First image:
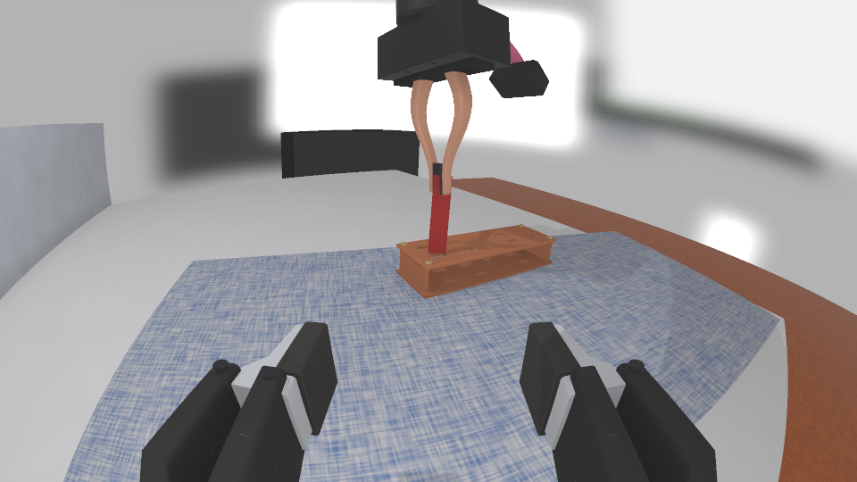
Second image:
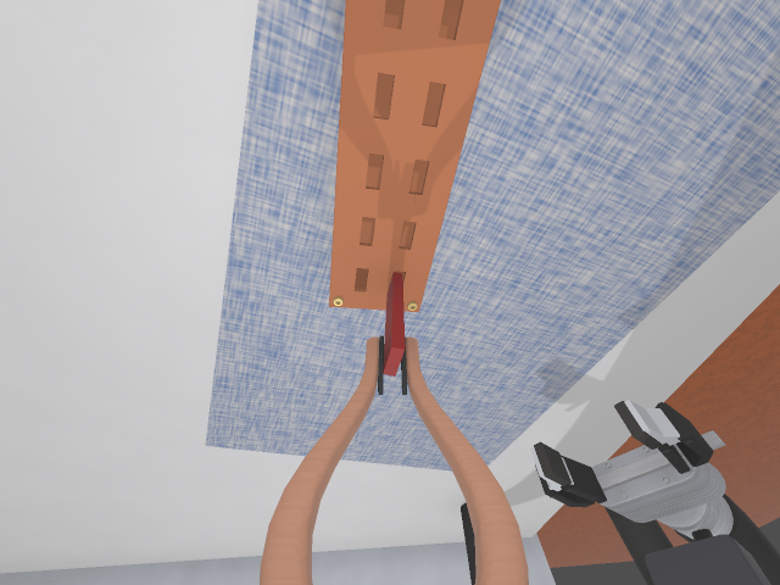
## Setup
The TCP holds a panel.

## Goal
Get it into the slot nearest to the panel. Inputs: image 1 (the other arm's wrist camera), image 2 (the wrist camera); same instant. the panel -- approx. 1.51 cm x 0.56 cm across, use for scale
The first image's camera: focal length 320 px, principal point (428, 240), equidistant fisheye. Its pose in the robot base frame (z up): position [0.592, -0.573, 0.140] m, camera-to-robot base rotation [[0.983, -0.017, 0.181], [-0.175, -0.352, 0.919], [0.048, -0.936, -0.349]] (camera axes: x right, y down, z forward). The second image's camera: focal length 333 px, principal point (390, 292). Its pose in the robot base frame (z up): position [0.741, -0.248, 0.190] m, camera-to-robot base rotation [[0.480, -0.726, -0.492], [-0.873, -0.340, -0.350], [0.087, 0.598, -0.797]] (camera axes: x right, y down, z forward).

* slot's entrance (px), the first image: (437, 255)
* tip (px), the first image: (436, 252)
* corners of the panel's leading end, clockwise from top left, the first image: (427, 251), (442, 251), (445, 252), (430, 253)
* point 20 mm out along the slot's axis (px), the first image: (438, 233)
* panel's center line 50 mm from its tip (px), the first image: (441, 196)
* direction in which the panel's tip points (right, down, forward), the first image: [-0.08, 0.98, 0.19]
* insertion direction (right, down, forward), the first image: [-0.05, 0.94, 0.35]
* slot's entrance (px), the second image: (397, 283)
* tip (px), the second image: (394, 283)
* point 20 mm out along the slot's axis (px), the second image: (401, 304)
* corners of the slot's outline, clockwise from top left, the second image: (394, 271), (406, 271), (401, 294), (390, 293)
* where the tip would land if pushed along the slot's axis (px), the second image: (394, 282)
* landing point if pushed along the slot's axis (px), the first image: (436, 254)
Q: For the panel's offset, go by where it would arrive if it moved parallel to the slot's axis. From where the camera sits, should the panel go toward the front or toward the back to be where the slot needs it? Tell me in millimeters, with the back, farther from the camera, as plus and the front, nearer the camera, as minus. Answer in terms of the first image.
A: -2 mm
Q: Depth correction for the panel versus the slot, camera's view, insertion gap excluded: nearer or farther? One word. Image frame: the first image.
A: nearer
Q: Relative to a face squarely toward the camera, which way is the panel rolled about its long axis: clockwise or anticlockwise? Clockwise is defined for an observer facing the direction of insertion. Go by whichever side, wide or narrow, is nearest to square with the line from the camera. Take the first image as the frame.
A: anticlockwise
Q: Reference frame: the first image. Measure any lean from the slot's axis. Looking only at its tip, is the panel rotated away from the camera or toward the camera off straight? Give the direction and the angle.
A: Toward the camera, 9°
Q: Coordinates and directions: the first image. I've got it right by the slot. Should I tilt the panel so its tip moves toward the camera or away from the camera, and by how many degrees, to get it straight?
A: Tip away from the camera, 9°
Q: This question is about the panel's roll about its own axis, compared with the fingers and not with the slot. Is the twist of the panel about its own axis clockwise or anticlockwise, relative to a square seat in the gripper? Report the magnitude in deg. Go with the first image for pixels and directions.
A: clockwise, 14°
